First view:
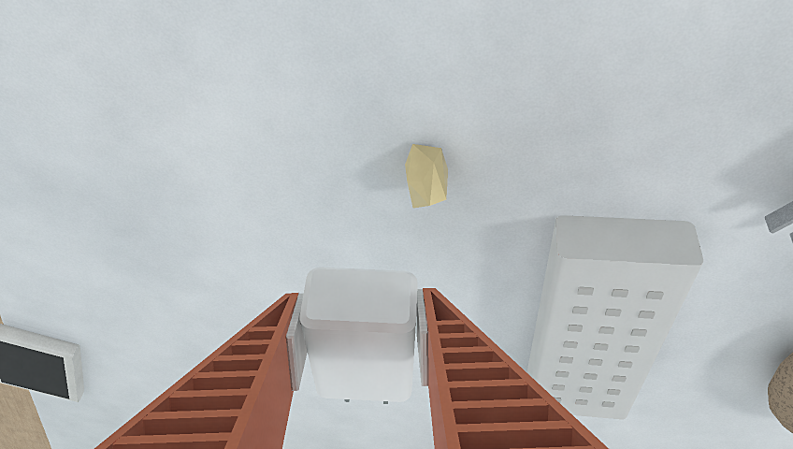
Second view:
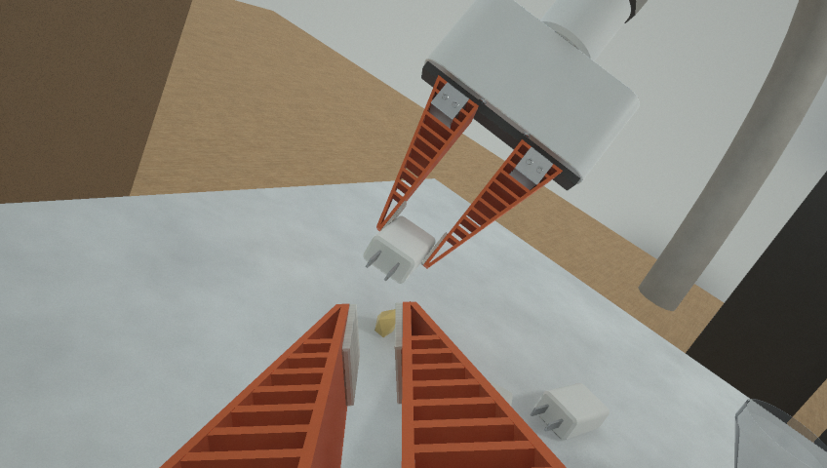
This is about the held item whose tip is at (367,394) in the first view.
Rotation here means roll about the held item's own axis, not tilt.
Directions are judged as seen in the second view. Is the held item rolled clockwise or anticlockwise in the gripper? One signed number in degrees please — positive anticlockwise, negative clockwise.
5
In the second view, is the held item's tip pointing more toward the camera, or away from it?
toward
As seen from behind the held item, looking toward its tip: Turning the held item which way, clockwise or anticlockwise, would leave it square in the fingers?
anticlockwise
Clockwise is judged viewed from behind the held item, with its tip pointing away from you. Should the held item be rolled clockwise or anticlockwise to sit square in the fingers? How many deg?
anticlockwise, 5°
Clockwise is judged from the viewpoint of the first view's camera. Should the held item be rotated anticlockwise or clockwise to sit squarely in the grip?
anticlockwise
